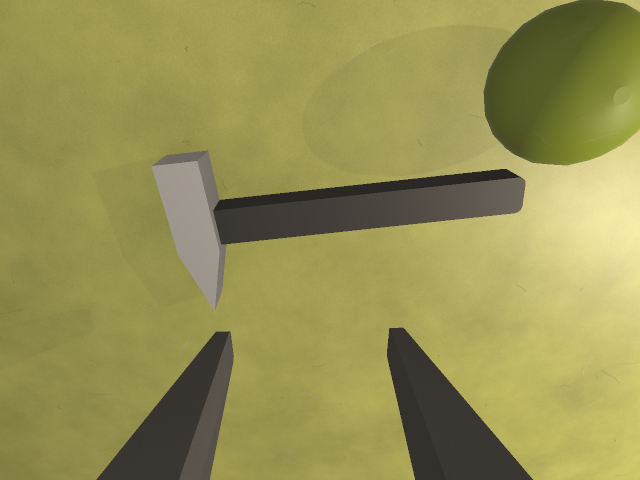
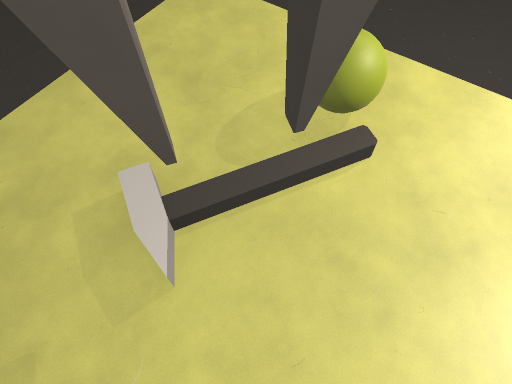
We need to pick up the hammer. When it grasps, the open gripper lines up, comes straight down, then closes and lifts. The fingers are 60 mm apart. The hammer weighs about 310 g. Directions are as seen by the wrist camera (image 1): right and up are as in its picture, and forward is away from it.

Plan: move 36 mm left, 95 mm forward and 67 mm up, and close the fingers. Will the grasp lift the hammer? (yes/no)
no

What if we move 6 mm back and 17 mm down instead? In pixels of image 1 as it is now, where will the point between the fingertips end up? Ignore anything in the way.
(310, 392)

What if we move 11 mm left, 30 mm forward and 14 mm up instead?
(289, 294)

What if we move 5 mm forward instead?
(311, 339)

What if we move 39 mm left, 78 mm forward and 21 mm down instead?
(248, 342)

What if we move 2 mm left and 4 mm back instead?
(304, 345)

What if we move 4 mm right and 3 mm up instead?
(320, 334)

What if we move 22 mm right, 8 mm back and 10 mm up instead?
(369, 319)

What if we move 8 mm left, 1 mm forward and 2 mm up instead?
(289, 336)
